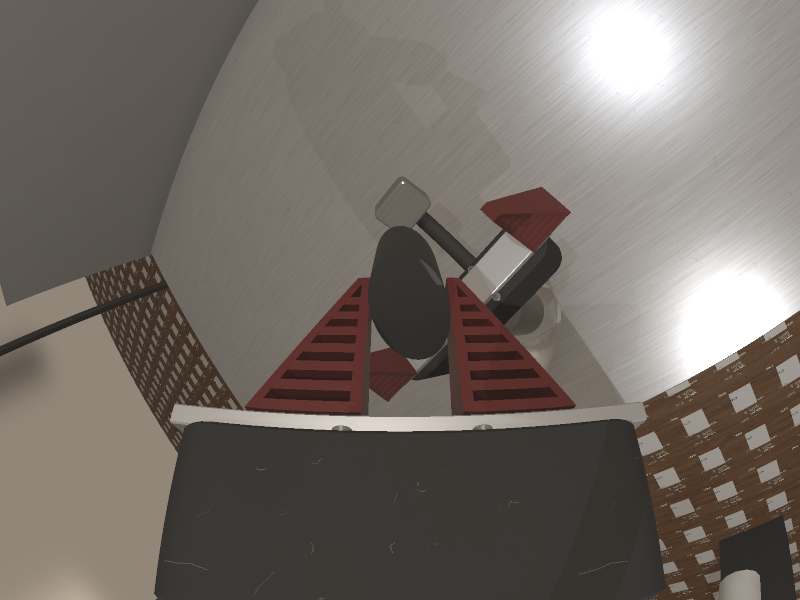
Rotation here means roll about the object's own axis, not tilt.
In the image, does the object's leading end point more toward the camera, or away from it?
away

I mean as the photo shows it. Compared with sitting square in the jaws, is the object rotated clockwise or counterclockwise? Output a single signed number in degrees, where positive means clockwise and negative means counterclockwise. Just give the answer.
-16.7
